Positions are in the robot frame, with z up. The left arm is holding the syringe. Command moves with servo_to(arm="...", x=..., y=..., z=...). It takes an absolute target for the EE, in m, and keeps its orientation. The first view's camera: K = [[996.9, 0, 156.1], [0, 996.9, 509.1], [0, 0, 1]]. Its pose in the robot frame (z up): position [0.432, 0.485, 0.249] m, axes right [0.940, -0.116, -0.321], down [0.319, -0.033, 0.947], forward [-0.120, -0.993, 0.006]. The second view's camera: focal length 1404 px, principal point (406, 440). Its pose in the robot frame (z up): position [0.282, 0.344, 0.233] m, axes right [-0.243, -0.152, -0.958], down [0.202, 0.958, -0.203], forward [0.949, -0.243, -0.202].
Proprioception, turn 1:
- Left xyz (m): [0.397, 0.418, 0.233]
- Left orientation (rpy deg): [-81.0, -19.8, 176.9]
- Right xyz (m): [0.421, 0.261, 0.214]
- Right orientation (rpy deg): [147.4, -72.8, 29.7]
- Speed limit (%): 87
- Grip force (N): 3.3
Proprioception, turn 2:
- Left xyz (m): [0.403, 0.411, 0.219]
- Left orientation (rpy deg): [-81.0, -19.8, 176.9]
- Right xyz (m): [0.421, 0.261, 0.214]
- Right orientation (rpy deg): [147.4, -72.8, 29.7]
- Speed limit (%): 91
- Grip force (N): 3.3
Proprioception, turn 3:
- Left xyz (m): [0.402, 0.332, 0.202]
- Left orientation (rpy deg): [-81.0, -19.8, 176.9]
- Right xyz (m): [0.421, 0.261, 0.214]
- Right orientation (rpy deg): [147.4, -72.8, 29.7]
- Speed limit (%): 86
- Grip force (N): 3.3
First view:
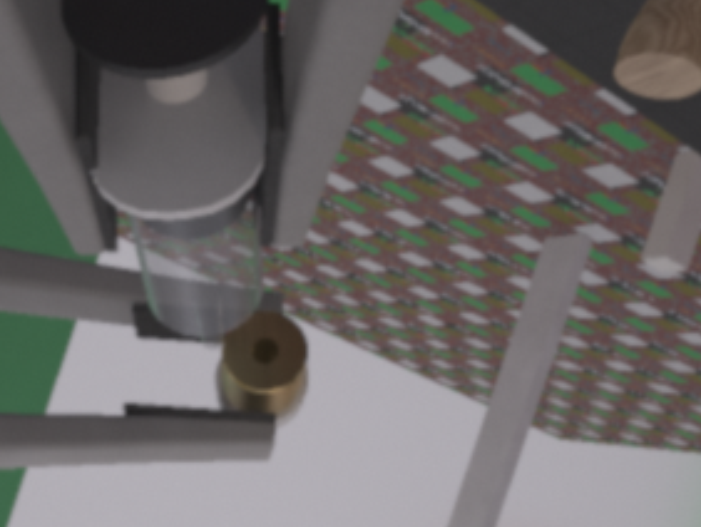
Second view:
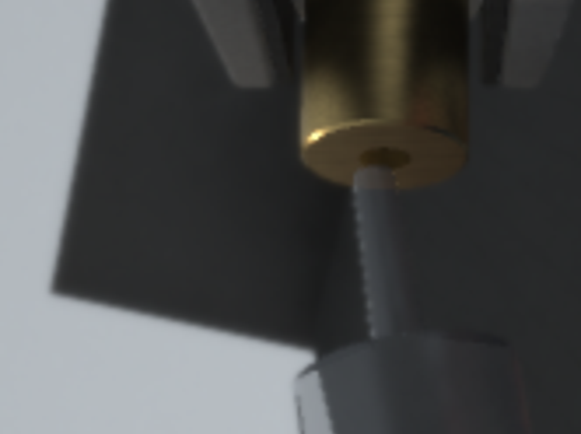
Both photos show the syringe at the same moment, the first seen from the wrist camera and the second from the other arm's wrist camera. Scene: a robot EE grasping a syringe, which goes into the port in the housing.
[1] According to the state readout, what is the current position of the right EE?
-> [0.421, 0.261, 0.214]
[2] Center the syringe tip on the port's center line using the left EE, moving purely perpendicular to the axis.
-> servo_to(arm="left", x=0.412, y=0.331, z=0.199)
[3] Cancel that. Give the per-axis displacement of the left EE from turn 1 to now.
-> [0.005, -0.086, -0.031]
